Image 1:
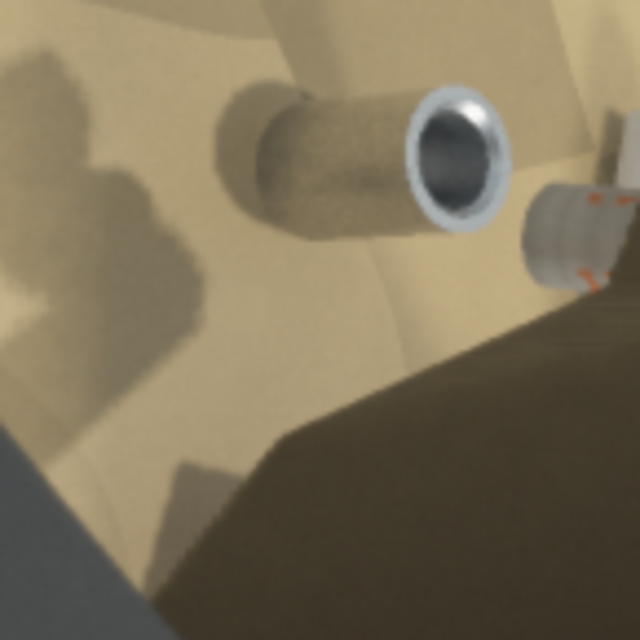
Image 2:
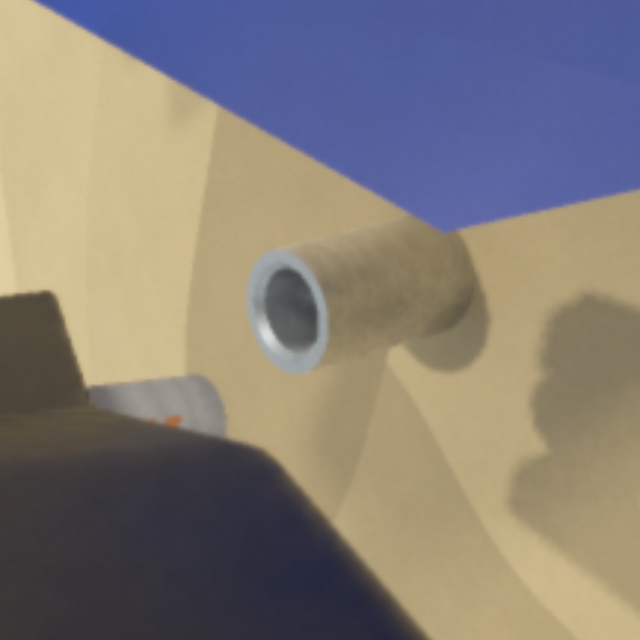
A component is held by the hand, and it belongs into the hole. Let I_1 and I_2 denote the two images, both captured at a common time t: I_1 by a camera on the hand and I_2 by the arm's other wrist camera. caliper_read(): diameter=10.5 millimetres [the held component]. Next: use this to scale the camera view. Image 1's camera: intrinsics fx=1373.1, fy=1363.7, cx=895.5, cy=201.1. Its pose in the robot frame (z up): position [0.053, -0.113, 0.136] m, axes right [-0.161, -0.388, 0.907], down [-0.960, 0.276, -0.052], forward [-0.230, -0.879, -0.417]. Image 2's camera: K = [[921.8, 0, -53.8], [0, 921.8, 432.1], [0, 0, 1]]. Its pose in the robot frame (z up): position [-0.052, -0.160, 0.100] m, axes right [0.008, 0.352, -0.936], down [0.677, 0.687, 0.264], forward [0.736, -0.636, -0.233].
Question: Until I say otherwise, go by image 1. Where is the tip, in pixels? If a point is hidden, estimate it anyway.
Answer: (549, 234)

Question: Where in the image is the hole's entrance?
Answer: (461, 159)

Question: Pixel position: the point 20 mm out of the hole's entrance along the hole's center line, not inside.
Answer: (601, 147)

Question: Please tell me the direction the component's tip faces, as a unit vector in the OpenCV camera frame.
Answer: [-0.94, -0.08, 0.32]

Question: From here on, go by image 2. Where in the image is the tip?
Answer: (202, 419)

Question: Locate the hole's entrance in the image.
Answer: (284, 312)

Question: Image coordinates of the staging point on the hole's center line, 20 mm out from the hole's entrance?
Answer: (155, 348)

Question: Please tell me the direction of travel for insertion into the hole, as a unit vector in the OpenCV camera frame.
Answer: [0.94, -0.26, 0.23]

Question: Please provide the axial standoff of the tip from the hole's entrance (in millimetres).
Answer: 24.4 mm

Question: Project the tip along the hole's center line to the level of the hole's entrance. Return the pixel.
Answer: (378, 366)

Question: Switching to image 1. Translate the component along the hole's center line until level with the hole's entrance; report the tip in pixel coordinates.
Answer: (364, 244)

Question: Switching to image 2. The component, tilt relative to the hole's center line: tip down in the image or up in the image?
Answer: Down

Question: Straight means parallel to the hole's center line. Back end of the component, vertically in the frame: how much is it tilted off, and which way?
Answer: 8°, up

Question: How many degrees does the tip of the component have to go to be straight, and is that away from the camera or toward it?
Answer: 4°, toward the camera

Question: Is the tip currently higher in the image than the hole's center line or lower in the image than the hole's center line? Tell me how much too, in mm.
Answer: Lower, 10.0 mm

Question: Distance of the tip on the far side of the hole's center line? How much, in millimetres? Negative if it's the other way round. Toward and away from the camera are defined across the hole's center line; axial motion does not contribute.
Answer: -14.8

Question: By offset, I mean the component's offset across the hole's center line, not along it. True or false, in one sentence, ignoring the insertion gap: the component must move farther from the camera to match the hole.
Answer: True, it must move farther from the camera.

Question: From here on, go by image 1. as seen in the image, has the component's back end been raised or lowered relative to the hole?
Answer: it's been lowered.

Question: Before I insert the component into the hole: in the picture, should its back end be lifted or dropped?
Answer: Lifted

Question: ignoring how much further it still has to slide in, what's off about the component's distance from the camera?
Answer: it's too close

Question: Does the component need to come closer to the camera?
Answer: No.
